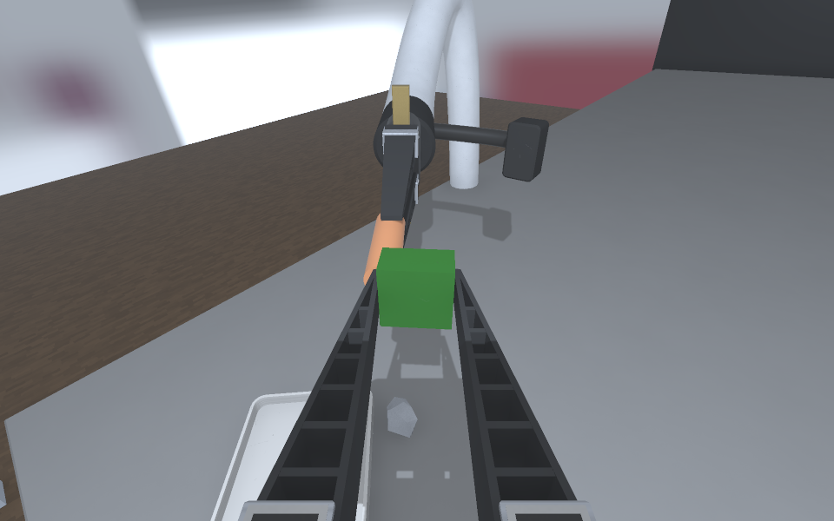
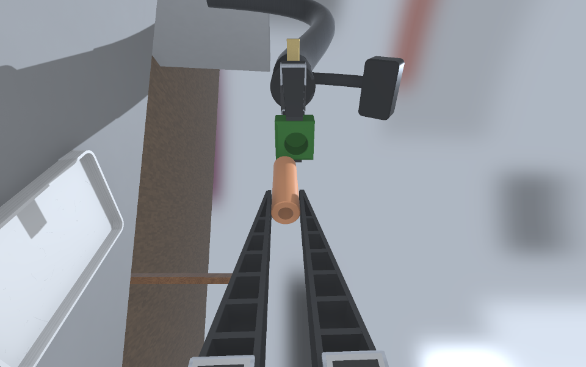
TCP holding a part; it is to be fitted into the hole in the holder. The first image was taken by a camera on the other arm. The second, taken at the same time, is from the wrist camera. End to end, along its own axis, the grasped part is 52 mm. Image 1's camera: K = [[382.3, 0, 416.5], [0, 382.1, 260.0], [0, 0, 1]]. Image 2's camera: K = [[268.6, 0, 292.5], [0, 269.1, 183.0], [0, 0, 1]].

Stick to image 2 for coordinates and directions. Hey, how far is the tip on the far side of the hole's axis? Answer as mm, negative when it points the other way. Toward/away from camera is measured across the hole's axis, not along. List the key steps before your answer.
Image 2: tip at [284, 166], hole at [296, 144]
Image 1: tip at [381, 280], hole at [415, 271]
Let g be the gap along the axis, d the offset away from image 2's camera, and s the offset to the right in image 2
s ≈ -7.8 mm
In image 2 it looks 14.6 mm out along the axis: 0.37 g + 0.93 d + 0.05 s = 14.6
In image 1 it looks -5.6 mm out along the axis: 0.57 g - 0.09 d + 0.82 s = -5.6
Solving: g = 3.7 mm, d = 14.6 mm
So: 14.6

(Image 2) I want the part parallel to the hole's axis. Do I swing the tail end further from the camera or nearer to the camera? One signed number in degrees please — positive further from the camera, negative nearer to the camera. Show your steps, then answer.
Tip at [284, 166]
50 mm back along its center line: [285, 211]
If it were straight, that would be at [283, 207]
The difference has a component of 4.0 px further from the camera
At about 1.54 px/mm, that's 4.0 / 1.54 = 2.6 mm
Its tail end leans asin(2.6 / 50) = 3° that way, so its tip points nearer to the camera
So: -3

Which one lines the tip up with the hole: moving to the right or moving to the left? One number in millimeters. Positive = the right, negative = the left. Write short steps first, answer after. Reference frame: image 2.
Tip at [284, 166], hole at [296, 144]
Gap along the axis ≈ 3.7 mm
Pushed straight in, it lands at [284, 164]
Its miss has a component of 11.2 px to the left
Scale that way ≈ 1.44 px/mm
Offset = 11.2 / 1.44 = 7.8 mm
So: 7.8

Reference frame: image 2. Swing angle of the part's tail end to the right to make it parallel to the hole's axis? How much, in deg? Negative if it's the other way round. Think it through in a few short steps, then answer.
Tip at [284, 166]
50 mm back along its center line: [285, 211]
If it were straight, that would be at [283, 207]
The difference has a component of 2.5 px to the right
At about 1.87 px/mm, that's 2.5 / 1.87 = 1.3 mm
Its tail end leans asin(1.3 / 50) = 1° that way, so its tip points to the left
So: -1

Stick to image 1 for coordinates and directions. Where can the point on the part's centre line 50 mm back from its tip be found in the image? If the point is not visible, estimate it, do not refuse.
[390, 224]

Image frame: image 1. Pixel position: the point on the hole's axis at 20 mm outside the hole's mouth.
[418, 246]

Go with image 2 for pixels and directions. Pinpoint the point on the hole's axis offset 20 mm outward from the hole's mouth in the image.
[296, 156]

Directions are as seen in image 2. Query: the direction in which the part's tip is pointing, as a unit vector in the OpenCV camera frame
[-0.03, -0.54, 0.84]

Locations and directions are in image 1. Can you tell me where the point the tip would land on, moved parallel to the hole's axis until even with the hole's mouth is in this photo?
[380, 285]

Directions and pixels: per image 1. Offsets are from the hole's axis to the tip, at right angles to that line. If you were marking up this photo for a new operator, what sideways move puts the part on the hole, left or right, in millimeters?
Right, 13.0 mm

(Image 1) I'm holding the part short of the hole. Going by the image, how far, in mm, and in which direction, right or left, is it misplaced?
13.0 mm, left
